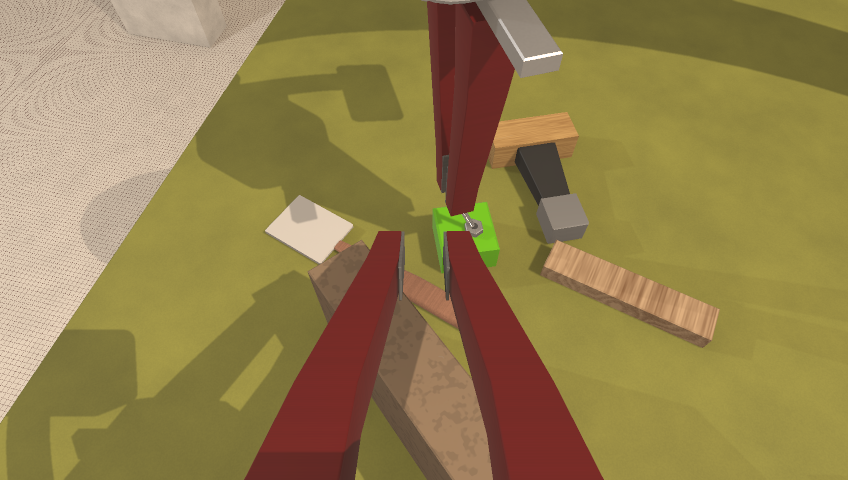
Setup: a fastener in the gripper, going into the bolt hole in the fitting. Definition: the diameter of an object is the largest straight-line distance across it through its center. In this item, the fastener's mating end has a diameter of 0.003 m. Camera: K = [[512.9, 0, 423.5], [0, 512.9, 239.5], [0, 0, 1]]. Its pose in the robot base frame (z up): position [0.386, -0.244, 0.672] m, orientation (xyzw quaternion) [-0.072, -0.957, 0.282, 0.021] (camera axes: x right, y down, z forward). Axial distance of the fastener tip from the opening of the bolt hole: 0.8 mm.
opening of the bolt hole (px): (474, 225)
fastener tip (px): (472, 225)
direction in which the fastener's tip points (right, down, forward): [0.46, 0.61, 0.64]
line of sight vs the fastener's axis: 48.4 degrees
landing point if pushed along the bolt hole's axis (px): (472, 226)
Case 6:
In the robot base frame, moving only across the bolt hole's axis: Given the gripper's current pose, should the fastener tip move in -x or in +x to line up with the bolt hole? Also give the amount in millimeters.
-x, 1.1 mm
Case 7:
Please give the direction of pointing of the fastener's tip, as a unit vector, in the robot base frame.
[-0.43, 0.24, -0.87]
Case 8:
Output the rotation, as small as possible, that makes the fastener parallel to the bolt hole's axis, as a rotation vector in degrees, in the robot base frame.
[-14, -26, 0]
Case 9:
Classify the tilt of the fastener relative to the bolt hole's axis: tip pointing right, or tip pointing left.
right
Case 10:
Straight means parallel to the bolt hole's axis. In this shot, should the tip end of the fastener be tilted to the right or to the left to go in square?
It should be tilted to the left.
